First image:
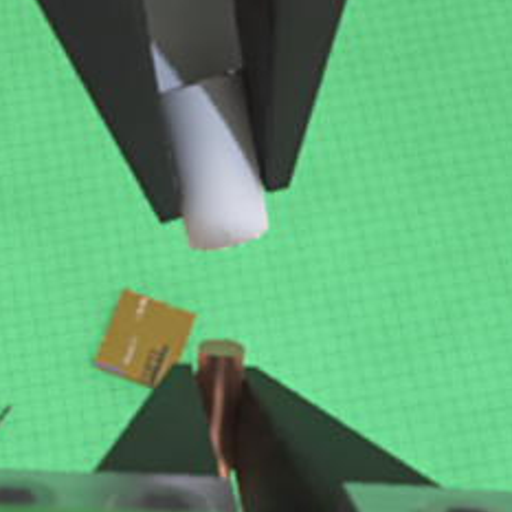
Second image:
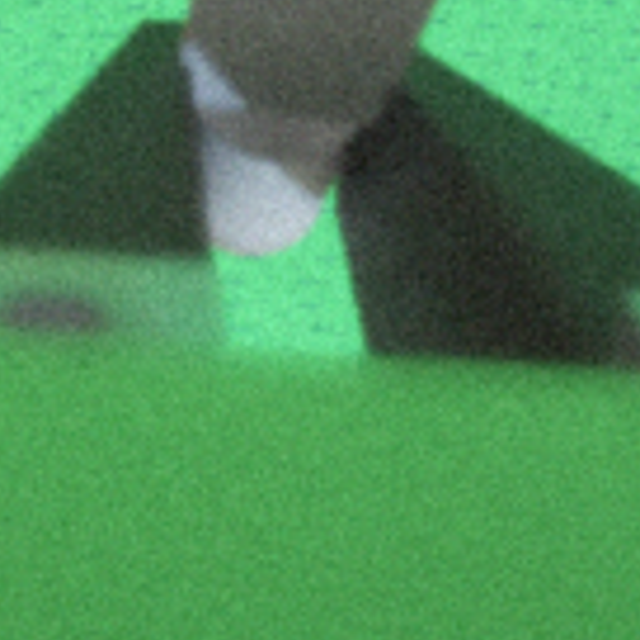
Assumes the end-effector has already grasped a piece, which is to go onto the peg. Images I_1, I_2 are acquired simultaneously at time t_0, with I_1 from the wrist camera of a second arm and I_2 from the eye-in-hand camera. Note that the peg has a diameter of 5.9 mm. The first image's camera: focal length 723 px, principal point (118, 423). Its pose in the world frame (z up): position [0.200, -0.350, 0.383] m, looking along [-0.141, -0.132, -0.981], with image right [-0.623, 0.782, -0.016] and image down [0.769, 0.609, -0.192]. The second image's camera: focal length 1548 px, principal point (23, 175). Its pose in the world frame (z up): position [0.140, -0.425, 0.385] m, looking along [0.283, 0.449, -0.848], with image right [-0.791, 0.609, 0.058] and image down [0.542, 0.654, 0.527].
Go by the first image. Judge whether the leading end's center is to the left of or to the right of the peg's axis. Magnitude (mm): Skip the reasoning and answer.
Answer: left, 0.5 mm

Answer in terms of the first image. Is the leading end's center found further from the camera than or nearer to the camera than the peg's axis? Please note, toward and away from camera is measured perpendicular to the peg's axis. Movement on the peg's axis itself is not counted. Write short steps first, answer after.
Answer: The first image: leading end at (227, 236), peg at (221, 347)
The second image: leading end at (247, 184), peg at (166, 375)
Let g be the gap along the axis, d the offset away from the first image's camera, and s the offset to the right in the first image
s ≈ -0.5 mm
In the first image it looks 14.5 mm out along the axis: 0.93 g + 0.38 d = 14.5
In the second image it looks -8.9 mm across the axis (down is positive): -0.72 d + 0.69 s = -8.9
Solving: g = 10.7 mm, d = 11.9 mm
Answer: further

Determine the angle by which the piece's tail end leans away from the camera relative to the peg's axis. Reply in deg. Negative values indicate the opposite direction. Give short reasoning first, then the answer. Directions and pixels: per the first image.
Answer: If it were straight, the piece would be seen about 76° from end-on
It's seen about 74° from end-on
Its tail end leans 76 - 74 = 2° nearer to the camera, so its leading end points further from the camera
Answer: -2

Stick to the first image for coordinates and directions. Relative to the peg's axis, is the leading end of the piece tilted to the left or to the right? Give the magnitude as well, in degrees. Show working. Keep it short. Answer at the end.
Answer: Leading end at (227, 236)
20 mm back along its center line: (194, 73)
If it were straight, that would be at (243, 66)
The difference has a component of 47.5 px to the left
At about 8.46 px/mm, that's 47.5 / 8.46 = 5.6 mm
Its tail end leans asin(5.6 / 20) = 16° that way, so its leading end points to the right
Answer: right, 16°
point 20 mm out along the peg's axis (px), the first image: (237, 179)
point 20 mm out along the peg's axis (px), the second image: (274, 316)
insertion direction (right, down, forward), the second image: [-0.25, 0.30, 0.92]
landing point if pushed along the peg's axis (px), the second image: (193, 225)
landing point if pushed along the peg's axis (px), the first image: (220, 314)

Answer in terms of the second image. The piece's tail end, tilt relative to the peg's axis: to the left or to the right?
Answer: left
